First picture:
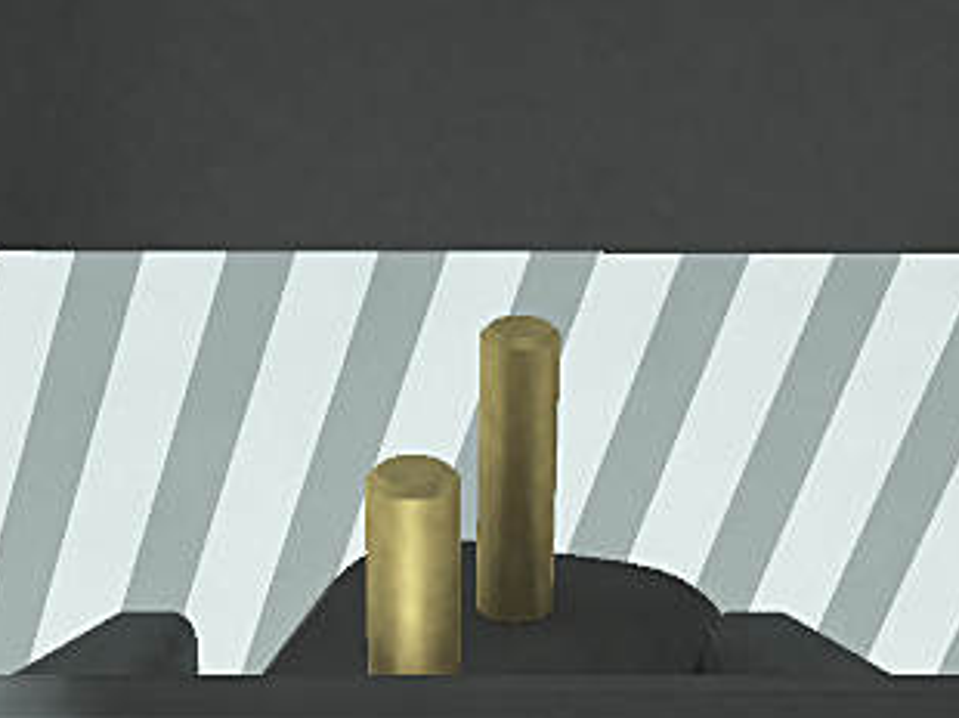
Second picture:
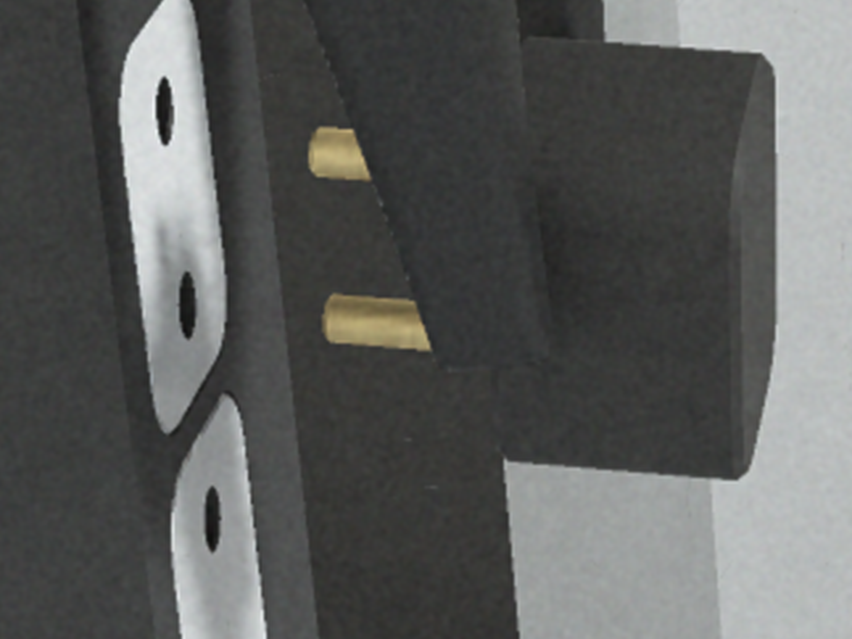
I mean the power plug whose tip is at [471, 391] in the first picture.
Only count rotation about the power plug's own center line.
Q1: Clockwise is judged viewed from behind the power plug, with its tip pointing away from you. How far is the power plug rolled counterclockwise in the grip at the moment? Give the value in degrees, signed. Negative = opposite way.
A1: 17

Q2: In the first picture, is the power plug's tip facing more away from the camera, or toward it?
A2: toward

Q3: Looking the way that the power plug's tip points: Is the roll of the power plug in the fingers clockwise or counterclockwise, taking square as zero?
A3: counterclockwise
